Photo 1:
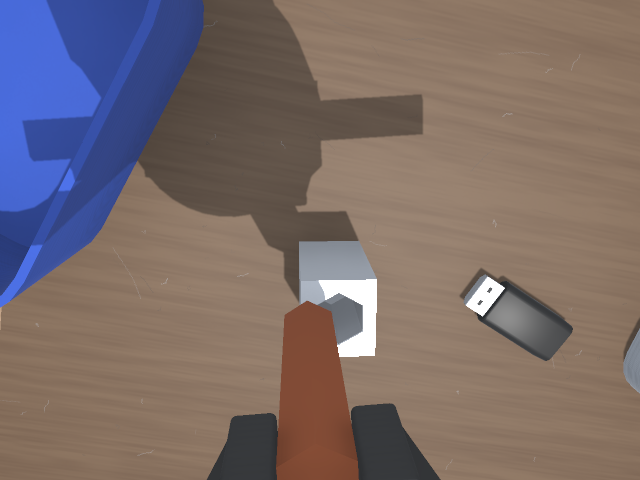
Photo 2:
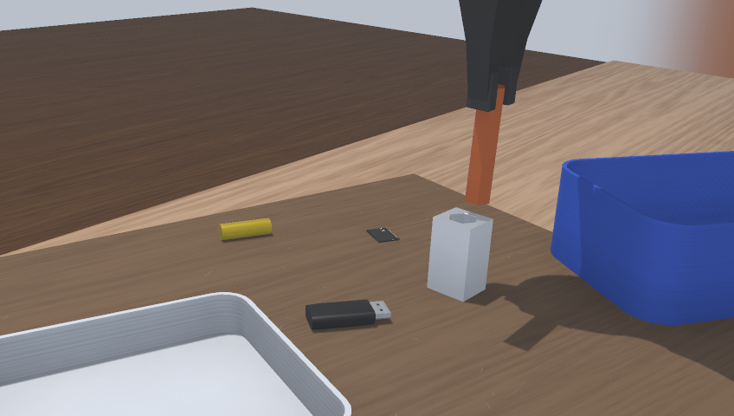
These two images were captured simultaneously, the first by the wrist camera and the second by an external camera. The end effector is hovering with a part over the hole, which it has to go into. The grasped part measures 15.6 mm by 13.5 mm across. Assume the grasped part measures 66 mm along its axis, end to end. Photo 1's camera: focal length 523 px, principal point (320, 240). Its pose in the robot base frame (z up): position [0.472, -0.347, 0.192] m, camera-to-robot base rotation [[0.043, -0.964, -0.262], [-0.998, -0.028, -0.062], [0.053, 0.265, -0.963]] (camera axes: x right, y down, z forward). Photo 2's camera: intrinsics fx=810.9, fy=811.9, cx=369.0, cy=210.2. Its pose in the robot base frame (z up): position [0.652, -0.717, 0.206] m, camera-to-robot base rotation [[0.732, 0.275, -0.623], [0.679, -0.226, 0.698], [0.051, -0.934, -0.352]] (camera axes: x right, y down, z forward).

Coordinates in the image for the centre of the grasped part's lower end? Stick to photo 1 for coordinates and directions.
(308, 325)
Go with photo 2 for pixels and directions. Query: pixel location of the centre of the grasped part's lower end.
(477, 200)
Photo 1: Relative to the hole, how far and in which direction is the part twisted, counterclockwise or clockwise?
It's twisted 3° counterclockwise.
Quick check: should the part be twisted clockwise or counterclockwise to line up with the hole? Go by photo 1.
clockwise
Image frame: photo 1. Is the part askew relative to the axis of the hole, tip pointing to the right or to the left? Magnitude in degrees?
0°
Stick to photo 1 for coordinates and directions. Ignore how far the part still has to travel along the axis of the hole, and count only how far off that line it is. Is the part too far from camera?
No
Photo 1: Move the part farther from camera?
Yes
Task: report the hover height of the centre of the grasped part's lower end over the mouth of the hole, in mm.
9.0
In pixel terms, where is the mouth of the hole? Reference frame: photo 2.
(463, 218)
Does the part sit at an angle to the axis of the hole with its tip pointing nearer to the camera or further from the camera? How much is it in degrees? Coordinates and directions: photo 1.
1° further
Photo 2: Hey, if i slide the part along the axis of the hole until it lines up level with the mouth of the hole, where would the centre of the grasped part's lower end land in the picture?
(475, 214)
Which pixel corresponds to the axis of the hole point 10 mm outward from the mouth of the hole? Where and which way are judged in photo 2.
(464, 201)
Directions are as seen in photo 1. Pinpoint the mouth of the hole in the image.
(338, 319)
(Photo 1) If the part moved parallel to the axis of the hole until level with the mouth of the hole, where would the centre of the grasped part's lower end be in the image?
(307, 313)
